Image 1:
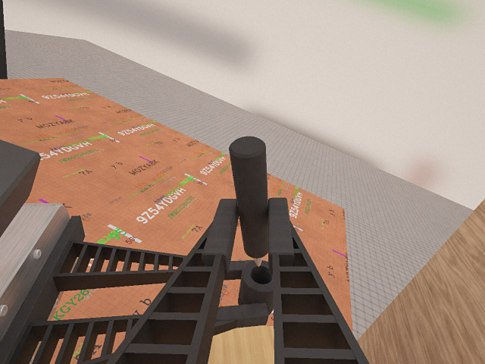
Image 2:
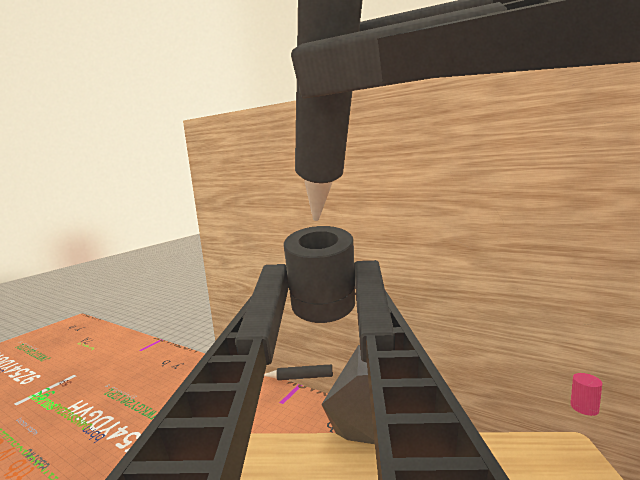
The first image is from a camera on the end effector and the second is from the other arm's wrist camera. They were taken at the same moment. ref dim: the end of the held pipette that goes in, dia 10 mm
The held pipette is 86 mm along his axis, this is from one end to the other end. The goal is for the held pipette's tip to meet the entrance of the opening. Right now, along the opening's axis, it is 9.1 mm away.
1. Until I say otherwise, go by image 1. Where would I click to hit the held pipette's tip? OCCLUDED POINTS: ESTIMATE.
(258, 264)
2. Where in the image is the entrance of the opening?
(261, 274)
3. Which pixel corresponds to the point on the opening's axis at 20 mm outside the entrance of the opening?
(266, 251)
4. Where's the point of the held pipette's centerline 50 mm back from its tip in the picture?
(253, 207)
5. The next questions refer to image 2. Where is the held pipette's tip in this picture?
(315, 219)
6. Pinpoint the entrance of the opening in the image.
(318, 239)
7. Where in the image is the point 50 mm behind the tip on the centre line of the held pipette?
(326, 53)
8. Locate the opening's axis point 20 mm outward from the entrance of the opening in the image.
(313, 184)
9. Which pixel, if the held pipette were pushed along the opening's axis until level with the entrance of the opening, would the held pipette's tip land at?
(317, 243)
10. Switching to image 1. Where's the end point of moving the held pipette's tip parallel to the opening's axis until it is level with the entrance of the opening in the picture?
(256, 275)
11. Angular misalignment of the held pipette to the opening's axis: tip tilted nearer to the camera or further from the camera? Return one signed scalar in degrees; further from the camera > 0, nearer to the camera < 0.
12
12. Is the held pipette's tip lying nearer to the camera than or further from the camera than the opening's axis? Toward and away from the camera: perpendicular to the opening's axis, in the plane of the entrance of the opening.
nearer
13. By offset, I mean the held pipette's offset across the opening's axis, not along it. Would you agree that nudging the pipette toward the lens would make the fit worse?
Yes
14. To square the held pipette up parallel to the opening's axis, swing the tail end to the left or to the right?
right
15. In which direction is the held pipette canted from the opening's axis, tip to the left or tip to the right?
right
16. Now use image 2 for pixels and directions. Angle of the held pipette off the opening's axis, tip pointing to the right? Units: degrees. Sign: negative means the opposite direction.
-7
